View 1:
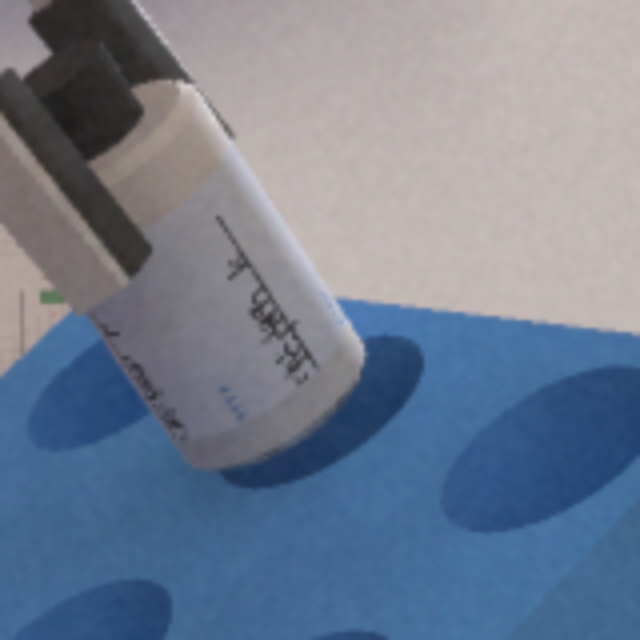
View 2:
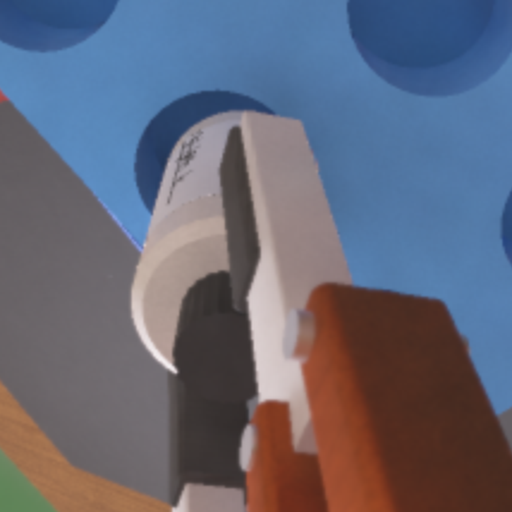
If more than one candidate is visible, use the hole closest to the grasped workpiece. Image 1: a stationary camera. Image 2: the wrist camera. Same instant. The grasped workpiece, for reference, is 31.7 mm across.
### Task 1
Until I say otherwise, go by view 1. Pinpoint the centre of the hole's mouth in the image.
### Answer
(320, 411)

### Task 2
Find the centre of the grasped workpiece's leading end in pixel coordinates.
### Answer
(279, 411)

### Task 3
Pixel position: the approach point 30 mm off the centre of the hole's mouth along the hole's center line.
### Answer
(219, 255)

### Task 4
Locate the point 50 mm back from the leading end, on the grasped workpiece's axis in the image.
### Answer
(103, 145)

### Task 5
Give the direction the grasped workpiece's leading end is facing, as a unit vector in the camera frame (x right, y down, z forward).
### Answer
[0.53, 0.77, 0.35]

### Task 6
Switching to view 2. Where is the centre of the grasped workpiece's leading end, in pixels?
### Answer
(243, 180)

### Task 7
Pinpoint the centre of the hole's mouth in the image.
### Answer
(217, 171)

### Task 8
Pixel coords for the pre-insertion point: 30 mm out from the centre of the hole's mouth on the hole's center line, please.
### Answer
(204, 229)

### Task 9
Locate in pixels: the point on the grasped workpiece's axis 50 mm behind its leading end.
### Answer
(231, 309)

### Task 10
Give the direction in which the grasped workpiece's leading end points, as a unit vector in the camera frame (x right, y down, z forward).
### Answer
[0.15, -0.50, 0.85]

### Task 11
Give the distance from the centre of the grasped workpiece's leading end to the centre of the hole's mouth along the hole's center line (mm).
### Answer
2.5 mm

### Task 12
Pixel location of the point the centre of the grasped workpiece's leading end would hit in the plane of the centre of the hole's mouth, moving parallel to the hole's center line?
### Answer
(243, 176)

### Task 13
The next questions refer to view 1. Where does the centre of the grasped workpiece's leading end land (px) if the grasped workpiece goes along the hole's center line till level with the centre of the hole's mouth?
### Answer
(288, 424)

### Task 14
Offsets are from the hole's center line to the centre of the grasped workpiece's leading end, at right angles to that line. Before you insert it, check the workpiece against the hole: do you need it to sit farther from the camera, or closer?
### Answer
Closer

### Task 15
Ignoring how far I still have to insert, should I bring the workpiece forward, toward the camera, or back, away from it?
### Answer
I should bring it forward.

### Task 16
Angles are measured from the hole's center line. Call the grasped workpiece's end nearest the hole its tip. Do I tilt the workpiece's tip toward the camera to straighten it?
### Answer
No.

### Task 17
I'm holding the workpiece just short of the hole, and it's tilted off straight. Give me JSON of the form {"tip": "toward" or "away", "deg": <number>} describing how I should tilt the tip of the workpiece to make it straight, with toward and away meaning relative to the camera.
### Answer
{"tip": "away", "deg": 3}

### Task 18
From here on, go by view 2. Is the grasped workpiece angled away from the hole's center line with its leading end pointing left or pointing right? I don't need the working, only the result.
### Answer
left
